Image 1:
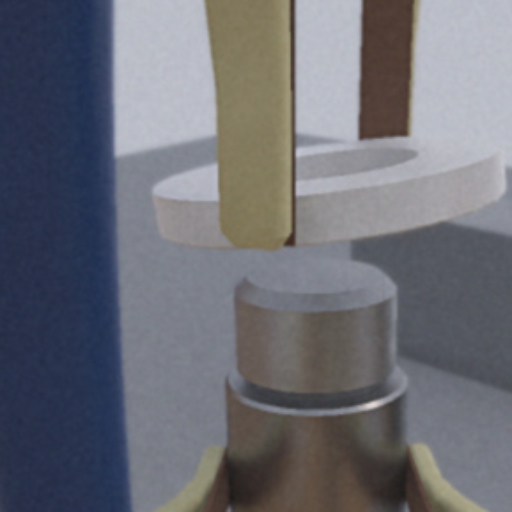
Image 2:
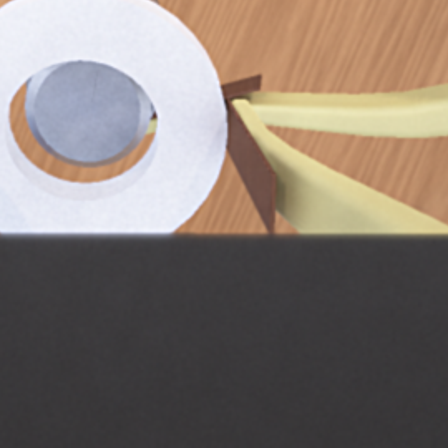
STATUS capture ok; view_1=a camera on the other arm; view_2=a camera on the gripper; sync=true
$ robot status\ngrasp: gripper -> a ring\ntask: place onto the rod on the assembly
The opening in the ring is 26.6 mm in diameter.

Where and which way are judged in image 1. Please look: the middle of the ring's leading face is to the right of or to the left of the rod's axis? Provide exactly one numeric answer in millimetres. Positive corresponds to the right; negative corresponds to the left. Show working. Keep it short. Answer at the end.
Leading end at (330, 206), rod at (314, 274)
Gap along the axis ≈ 10.4 mm
Pushed straight on, it lands at (331, 276)
Its miss has a component of 16.3 px to the right
Scale that way ≈ 6.76 px/mm
Offset = 16.3 / 6.76 = 2.4 mm
Final answer: 2.4
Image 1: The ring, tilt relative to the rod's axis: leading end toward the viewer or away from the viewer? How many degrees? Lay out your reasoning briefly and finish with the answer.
Leading end at (330, 206)
10 mm back along its center line: (322, 136)
If it were straight, that would be at (330, 136)
The difference has a component of 0.1 px away from the viewer
At about 0.82 px/mm, that's 0.1 / 0.82 = 0.1 mm
Its rear end leans asin(0.1 / 10) = 1° that way, so its leading end points toward the viewer
Final answer: Toward, 1 degree
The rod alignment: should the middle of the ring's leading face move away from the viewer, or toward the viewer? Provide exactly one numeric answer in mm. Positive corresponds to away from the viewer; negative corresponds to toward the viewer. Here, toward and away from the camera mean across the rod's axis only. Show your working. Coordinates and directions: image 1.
Image 1: leading end at (330, 206), rod at (314, 274)
Image 2: leading end at (83, 116), rod at (87, 111)
Let g be the gap along the axis, d the offset away from image 1's camera, and s the offset to the right in image 1
s ≈ 2.4 mm
In image 1 it looks 9.8 mm out along the axis: 0.97 g + 0.26 d = 9.8
In image 2 it looks -0.5 mm across the axis (right is positive): -0.85 d - 0.53 s = -0.5
Solving: g = 10.3 mm, d = -0.9 mm
Final answer: 0.9
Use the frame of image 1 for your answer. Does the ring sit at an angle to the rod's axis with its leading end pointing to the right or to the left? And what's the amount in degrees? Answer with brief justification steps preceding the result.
Leading end at (330, 206)
10 mm back along its center line: (322, 136)
If it were straight, that would be at (330, 136)
The difference has a component of 8.0 px to the left
At about 7.08 px/mm, that's 8.0 / 7.08 = 1.1 mm
Its rear end leans asin(1.1 / 10) = 6° that way, so its leading end points to the right
Final answer: Right, 6 degrees
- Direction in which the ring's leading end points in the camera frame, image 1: [0.13, 0.95, 0.27]
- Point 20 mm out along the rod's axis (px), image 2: (78, 150)
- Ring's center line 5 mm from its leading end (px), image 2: (81, 129)
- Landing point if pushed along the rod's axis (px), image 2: (87, 98)
